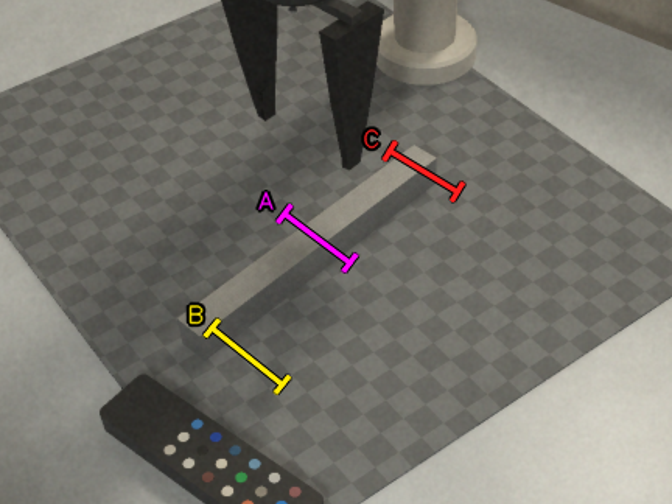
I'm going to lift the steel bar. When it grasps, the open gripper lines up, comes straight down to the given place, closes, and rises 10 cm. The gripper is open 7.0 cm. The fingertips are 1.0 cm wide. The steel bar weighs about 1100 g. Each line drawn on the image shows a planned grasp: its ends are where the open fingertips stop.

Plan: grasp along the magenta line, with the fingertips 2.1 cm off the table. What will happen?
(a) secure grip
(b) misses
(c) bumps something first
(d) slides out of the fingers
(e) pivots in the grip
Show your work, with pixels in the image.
Open fingertips: (284, 213) and (349, 262)
Way in: clear.
The fingers overlap it by 0.4 cm from their tips.
Width at the pads: 2.3 cm
Once gripped, the pads press on it head-on.
Weight: about 1100 g
Center of mass: (316, 245), 0.0 cm horizontally from the middle of where it's gripped
The pads can hold that.
Answer: a
